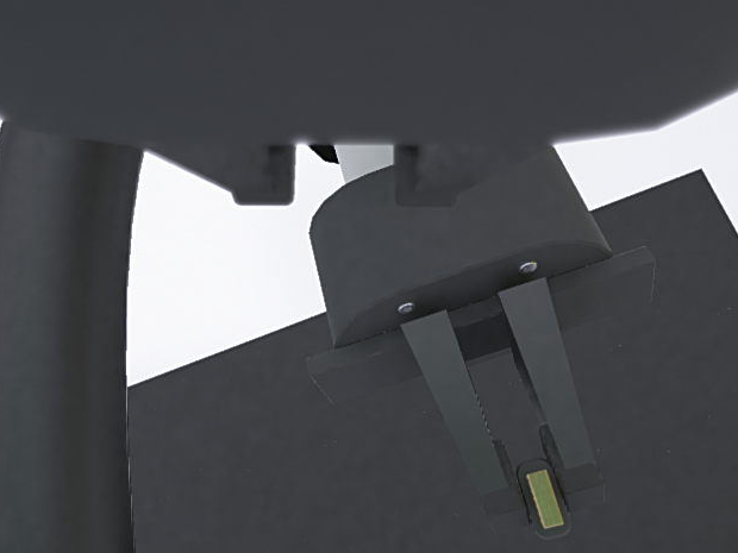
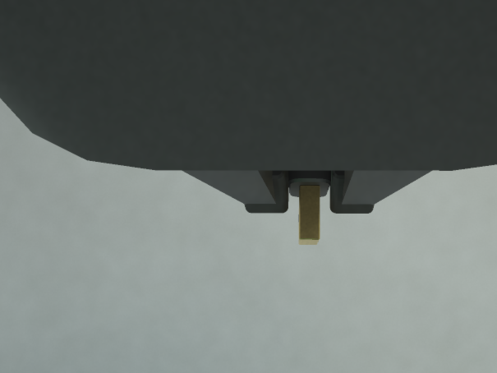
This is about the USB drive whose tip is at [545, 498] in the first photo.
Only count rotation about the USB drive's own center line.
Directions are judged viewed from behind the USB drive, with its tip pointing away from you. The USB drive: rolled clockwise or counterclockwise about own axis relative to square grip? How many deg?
2° counterclockwise
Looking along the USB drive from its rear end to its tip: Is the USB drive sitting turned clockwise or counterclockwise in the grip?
counterclockwise
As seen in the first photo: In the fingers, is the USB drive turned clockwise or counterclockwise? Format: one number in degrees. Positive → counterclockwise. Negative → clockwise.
-2
